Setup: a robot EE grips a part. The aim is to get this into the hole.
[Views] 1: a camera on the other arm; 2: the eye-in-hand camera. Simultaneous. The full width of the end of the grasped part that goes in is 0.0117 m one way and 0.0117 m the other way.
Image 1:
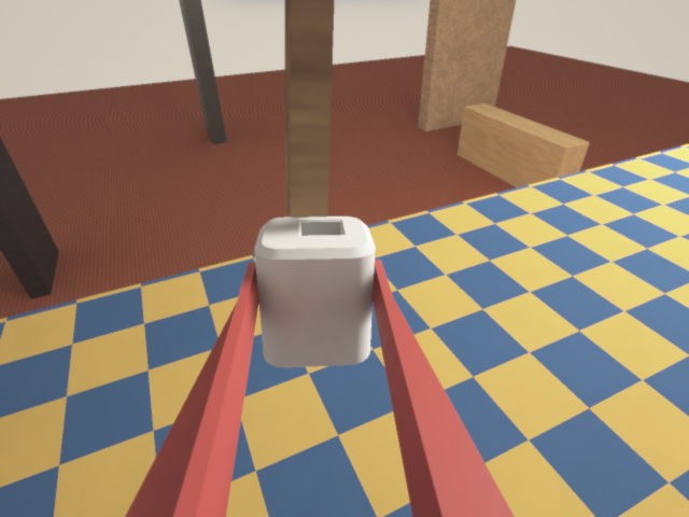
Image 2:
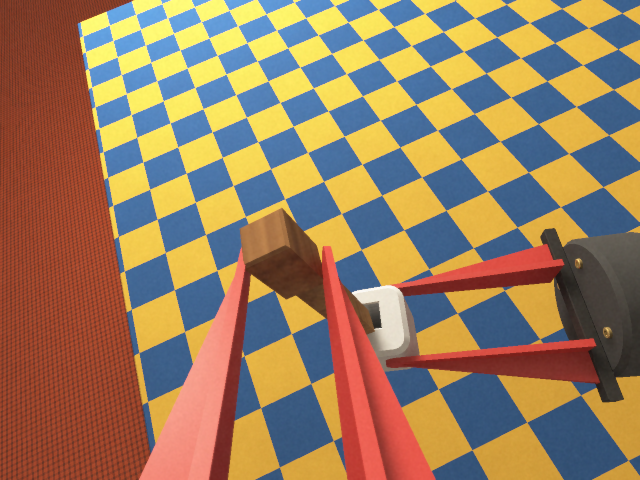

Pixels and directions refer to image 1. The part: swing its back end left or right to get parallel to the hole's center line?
left
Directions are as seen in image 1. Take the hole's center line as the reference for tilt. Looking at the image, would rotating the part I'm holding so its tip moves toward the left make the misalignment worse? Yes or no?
Yes
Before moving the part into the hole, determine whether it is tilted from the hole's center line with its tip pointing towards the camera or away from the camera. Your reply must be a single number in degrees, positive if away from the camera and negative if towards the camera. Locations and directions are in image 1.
-5
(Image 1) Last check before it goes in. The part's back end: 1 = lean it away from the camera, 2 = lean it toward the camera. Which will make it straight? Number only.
2
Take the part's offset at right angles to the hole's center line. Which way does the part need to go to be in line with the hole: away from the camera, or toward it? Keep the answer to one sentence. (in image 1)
It needs to go toward the camera.
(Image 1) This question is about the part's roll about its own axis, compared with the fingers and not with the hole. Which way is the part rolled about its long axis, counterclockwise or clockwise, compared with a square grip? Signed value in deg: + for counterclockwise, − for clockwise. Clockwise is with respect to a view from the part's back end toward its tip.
+10
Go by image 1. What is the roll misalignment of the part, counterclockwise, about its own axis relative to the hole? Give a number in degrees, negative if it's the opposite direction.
+12
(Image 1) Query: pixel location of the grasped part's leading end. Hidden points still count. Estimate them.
[305, 212]
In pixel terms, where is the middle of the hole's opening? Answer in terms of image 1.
[321, 227]
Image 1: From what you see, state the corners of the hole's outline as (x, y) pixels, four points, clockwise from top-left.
[301, 220], [340, 219], [343, 234], [300, 234]
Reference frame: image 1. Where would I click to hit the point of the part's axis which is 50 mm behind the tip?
[308, 41]
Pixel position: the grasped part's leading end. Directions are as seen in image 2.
[361, 324]
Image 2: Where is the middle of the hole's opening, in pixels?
[367, 316]
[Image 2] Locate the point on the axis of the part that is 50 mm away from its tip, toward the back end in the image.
[319, 287]
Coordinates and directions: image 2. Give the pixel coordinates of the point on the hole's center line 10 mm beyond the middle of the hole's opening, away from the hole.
[362, 310]
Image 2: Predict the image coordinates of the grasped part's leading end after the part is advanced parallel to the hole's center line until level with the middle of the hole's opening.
[363, 326]
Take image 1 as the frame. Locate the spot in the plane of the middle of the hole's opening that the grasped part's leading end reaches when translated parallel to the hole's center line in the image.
[306, 224]
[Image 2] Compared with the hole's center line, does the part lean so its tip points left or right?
right
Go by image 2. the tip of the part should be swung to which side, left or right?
left
